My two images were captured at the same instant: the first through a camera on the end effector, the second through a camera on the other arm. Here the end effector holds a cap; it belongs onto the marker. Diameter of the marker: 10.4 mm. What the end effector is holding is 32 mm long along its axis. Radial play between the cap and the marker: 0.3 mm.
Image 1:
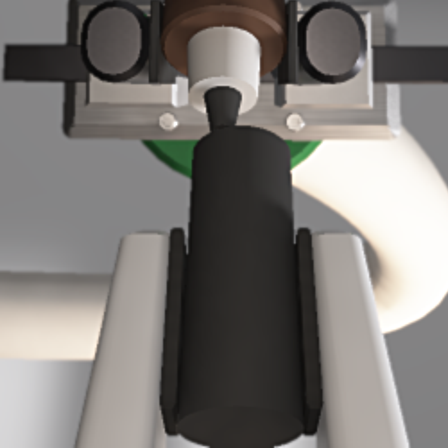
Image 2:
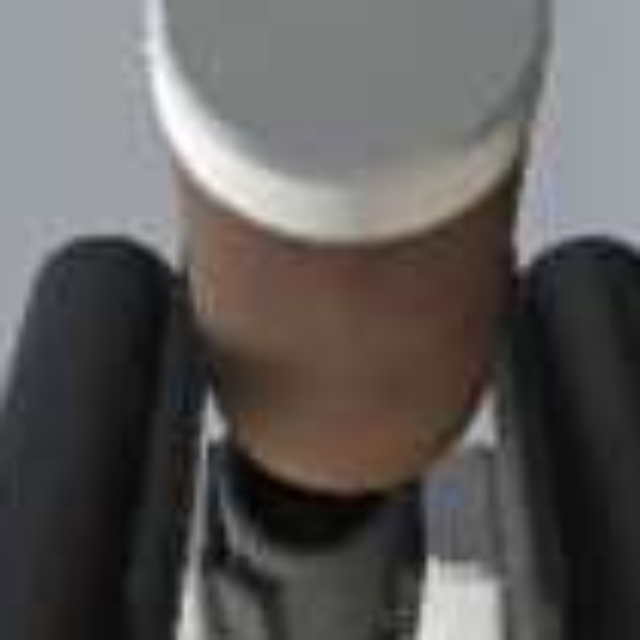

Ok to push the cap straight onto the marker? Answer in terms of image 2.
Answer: No. Tilt the cap's rear end 3 degrees closer to the camera, pivoting on its leading end. Shift the cap 2.6 mm right and 2.1 mm farther from the camera. Then push it straight on.
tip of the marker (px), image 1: [222, 131]
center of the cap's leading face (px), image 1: [241, 153]
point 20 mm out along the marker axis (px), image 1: [218, 287]
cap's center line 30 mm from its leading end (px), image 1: [240, 407]
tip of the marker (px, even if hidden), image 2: [348, 421]
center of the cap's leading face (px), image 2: [310, 462]
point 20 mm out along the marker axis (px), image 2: [348, 513]
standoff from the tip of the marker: 1.9 mm
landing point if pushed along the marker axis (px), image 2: [310, 453]
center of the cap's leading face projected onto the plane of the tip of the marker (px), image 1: [241, 140]
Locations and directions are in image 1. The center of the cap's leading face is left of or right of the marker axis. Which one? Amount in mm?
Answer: right, 2.6 mm
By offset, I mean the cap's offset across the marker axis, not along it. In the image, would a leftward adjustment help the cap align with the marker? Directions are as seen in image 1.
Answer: Yes
